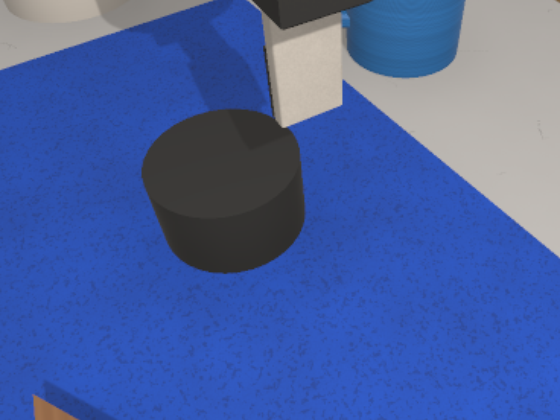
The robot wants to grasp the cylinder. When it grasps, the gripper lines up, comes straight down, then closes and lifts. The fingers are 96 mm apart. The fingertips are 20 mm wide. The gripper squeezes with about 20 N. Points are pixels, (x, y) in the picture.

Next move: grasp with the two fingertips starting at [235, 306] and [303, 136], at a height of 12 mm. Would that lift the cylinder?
Yes
